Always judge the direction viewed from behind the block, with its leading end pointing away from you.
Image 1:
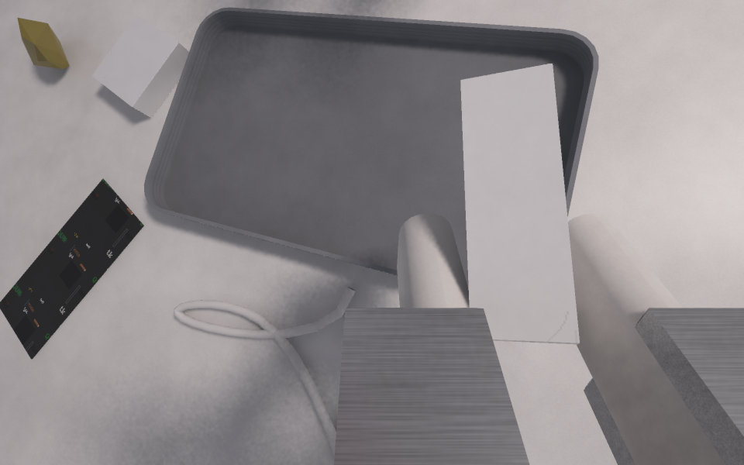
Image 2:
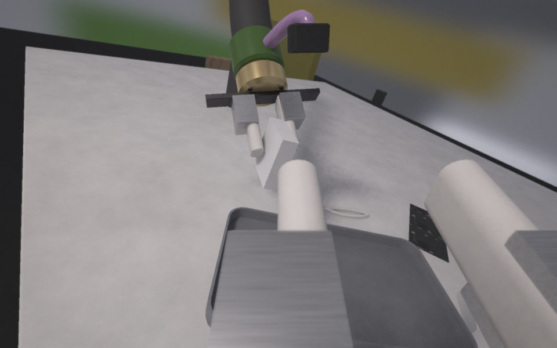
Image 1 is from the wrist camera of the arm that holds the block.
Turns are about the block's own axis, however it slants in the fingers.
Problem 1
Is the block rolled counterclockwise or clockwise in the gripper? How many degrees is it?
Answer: Counterclockwise, 19 degrees
